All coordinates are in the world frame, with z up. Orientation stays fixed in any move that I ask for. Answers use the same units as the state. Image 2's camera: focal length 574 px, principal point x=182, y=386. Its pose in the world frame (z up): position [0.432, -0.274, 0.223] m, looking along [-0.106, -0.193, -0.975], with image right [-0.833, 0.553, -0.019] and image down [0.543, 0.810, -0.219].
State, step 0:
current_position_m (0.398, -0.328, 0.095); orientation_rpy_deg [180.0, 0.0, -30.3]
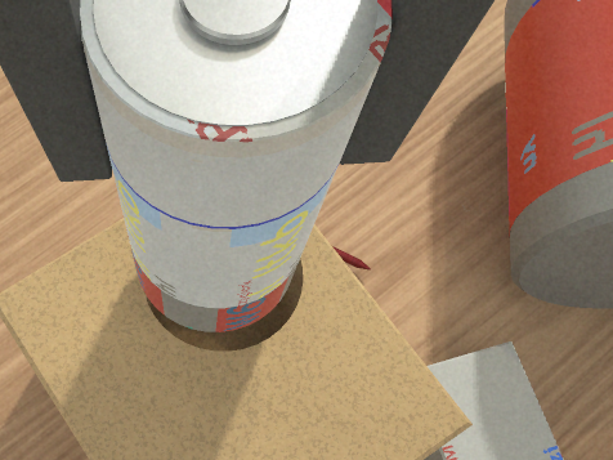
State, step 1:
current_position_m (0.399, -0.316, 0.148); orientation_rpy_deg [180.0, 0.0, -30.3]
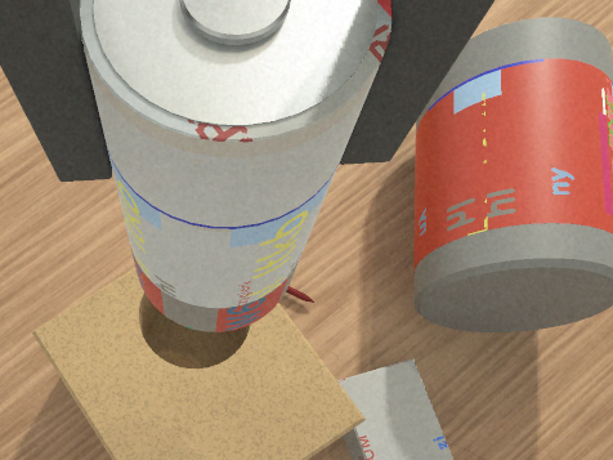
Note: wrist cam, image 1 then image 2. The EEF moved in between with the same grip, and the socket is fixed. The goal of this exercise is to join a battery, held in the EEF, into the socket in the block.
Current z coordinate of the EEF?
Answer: 0.148 m
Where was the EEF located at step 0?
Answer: (0.398, -0.328, 0.095)
